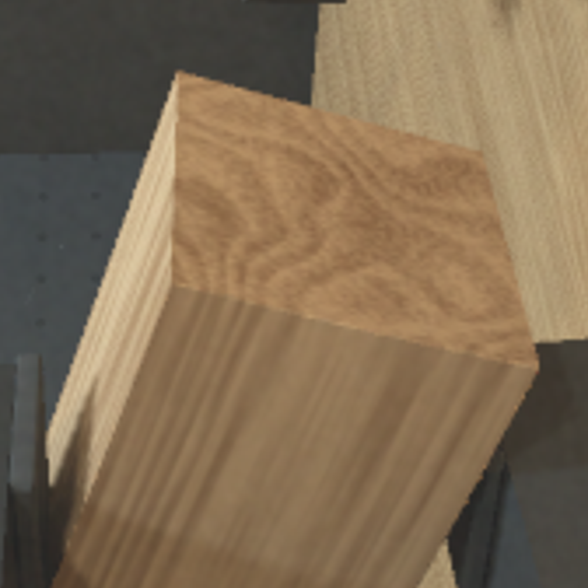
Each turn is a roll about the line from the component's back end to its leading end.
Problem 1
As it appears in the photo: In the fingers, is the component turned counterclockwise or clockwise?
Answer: clockwise
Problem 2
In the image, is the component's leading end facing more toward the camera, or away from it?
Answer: away
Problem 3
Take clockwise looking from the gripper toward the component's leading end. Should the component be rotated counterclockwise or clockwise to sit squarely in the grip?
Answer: counterclockwise
